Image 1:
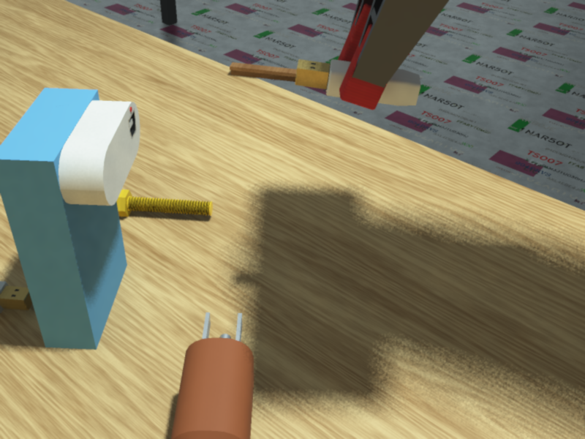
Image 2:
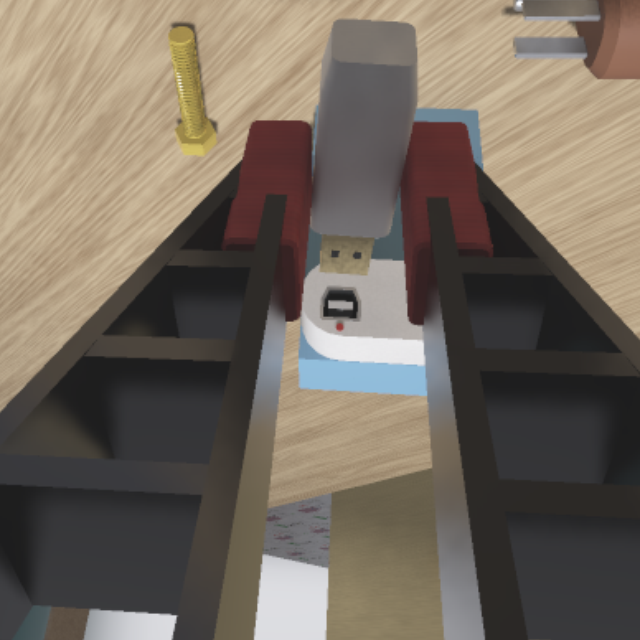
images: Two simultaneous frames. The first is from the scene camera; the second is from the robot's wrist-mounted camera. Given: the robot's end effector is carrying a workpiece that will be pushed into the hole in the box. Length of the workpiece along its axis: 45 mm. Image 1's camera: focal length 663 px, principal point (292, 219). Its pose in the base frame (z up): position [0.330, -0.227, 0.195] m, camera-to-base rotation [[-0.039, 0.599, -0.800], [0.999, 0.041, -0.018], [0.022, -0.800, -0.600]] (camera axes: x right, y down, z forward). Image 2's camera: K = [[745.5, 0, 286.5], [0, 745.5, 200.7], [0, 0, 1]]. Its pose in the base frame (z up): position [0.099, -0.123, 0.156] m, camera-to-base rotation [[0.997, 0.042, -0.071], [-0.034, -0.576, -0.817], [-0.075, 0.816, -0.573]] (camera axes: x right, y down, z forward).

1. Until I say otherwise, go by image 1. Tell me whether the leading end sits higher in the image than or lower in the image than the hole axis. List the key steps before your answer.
Leading end at (296, 72), hole at (132, 124)
Gap along the axis ≈ 64.2 mm
Pushed straight in, it lands at (124, 66)
Its miss has a component of 58.1 px toward the top of the picture
Scale that way ≈ 2.65 px/mm
Offset = 58.1 / 2.65 = 21.9 mm
=> higher
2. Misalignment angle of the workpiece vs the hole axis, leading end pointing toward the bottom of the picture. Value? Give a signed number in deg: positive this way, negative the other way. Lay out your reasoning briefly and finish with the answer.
Leading end at (296, 72)
30 mm back along its center line: (376, 84)
If it were straight, that would be at (377, 75)
The difference has a component of 8.5 px toward the bottom of the picture
At about 2.76 px/mm, that's 8.5 / 2.76 = 3.1 mm
Its rear end leans asin(3.1 / 30) = 6° that way, so its leading end points toward the top of the picture
=> -6
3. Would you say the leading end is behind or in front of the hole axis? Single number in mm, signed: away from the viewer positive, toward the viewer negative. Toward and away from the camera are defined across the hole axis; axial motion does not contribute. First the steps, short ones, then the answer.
Image 1: leading end at (296, 72), hole at (132, 124)
Image 2: leading end at (343, 256), hole at (340, 303)
Let g be the gap along the axis, d the offset away from image 1's camera, and s the offset downward in image 1
s ≈ -22.0 mm
In image 1 it looks 59.1 mm out along the axis: 0.97 g + 0.25 d + 0.01 s = 59.1
In image 2 it looks 0.1 mm across the axis (right is positive): -0.9 d + 0.44 s = 0.1
Solving: g = 64.0 mm, d = -10.9 mm
=> -10.9
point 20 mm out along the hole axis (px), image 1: (183, 126)
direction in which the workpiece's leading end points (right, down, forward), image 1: [-0.99, -0.14, 0.01]
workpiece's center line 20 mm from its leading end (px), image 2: (354, 178)
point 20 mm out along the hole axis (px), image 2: (342, 264)
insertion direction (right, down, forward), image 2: [0.03, 0.58, 0.82]
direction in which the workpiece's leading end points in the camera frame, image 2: [-0.03, 0.64, 0.77]
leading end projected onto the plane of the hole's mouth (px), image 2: (336, 394)
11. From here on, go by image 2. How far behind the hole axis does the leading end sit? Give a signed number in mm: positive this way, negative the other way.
-24.5
